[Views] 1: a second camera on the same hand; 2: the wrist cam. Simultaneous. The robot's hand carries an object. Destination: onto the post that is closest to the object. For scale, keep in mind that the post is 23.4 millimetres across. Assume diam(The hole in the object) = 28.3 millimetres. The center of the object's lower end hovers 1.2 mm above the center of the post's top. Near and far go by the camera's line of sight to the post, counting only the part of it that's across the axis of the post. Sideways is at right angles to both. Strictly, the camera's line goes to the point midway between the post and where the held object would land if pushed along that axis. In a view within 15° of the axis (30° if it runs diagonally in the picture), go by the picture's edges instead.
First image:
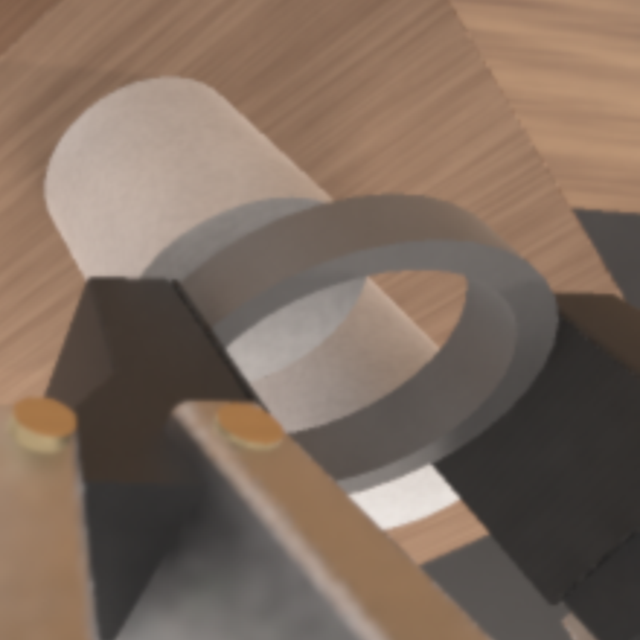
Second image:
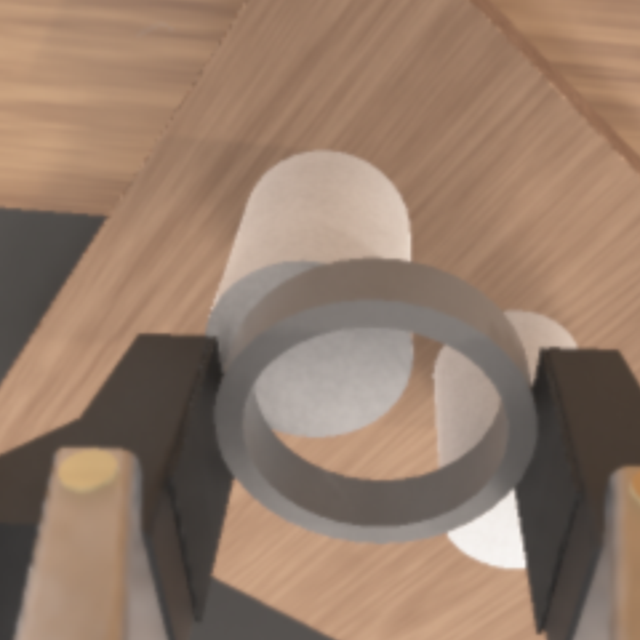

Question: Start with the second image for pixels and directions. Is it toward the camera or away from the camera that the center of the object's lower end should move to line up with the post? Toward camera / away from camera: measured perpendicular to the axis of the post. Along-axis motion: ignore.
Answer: toward
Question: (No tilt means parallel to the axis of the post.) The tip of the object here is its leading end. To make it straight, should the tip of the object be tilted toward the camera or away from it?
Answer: The tip should be tilted 3° away from the camera.
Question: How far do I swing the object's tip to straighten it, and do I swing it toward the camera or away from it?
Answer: 3°, away from the camera
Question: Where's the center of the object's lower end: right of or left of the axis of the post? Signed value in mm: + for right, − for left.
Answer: +8.1
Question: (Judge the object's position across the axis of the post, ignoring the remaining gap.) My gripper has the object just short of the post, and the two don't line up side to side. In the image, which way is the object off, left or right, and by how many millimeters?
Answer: Right, 8.1 mm
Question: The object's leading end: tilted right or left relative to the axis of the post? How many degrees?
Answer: right, 1 deg
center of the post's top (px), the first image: [241, 301]
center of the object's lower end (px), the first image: [305, 340]
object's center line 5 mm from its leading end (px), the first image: [327, 371]
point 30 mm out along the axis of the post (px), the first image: [407, 517]
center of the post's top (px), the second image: [309, 356]
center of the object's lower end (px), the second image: [377, 392]
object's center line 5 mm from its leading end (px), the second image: [375, 420]
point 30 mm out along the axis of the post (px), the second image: [279, 554]
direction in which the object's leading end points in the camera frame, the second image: [0.04, -0.70, 0.71]
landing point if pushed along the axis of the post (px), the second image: [377, 385]
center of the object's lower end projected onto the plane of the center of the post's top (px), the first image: [299, 333]
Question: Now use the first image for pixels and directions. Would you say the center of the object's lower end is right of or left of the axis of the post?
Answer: right
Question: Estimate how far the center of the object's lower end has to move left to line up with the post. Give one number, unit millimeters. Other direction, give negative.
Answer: +2.4
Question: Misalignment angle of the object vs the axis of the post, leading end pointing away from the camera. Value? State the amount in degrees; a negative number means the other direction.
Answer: -1
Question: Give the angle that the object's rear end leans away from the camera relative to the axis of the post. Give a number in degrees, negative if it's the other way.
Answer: +1
